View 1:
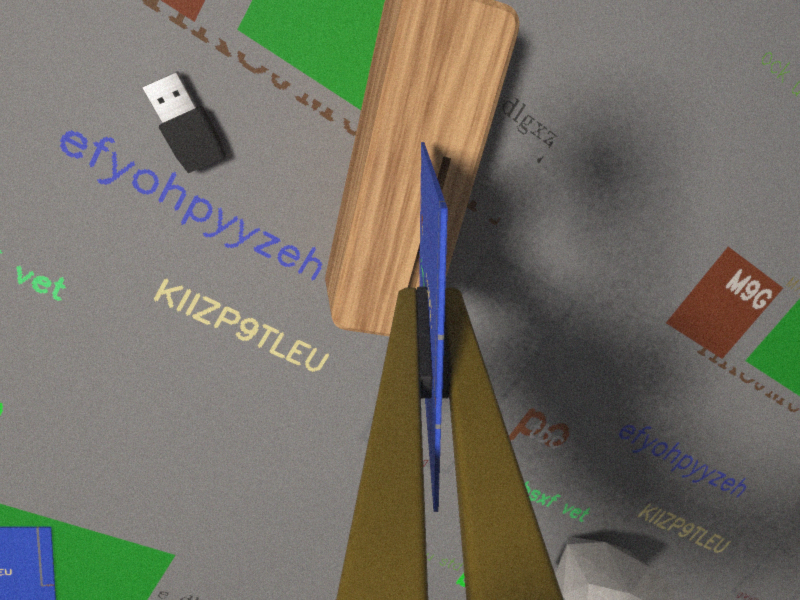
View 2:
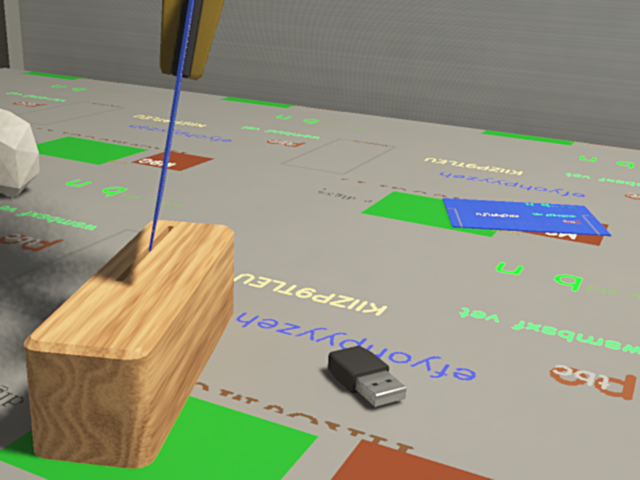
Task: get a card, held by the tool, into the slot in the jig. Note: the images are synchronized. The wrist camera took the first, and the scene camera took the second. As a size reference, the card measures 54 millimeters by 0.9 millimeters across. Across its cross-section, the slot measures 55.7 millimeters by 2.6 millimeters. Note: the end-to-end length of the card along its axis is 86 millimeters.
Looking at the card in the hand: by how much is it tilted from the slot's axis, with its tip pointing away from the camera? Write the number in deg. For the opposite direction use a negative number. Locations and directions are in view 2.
3.6

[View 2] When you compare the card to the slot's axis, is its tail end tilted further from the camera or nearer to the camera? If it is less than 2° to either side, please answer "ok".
nearer

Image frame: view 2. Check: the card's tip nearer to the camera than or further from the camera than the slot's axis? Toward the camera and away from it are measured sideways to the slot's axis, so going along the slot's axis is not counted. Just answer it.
nearer

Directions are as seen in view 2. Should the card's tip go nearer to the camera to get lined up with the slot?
no

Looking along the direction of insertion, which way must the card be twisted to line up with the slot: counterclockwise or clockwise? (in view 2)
clockwise

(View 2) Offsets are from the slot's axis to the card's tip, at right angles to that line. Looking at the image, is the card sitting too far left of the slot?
No

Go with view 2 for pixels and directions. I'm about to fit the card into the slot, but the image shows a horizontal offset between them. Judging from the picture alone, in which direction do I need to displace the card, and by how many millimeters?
Left, 3.3 mm.

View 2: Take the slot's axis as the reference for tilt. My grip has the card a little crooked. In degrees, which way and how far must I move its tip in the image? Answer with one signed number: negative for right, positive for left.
-10.1°

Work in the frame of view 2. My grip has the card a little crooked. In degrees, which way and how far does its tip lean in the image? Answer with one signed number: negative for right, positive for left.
10.1°
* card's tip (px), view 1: (421, 235)
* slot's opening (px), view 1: (423, 242)
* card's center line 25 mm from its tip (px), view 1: (424, 261)
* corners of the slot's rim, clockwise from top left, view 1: (443, 156), (451, 158), (406, 320), (398, 319)
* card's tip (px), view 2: (156, 219)
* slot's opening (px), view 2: (147, 251)
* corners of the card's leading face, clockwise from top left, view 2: (160, 194), (163, 194), (151, 250), (148, 249)
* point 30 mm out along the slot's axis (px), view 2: (144, 167)
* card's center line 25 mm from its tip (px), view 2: (168, 149)
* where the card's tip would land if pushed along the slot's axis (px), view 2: (157, 258)
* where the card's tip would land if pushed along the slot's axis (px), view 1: (412, 222)

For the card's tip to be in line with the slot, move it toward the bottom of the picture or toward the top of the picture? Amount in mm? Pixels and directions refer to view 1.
6.8 mm down

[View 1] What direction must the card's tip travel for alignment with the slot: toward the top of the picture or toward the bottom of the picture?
down

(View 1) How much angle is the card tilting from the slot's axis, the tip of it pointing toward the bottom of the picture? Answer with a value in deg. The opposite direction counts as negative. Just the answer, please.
2.7

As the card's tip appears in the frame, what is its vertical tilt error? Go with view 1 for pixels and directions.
Tip tilted down
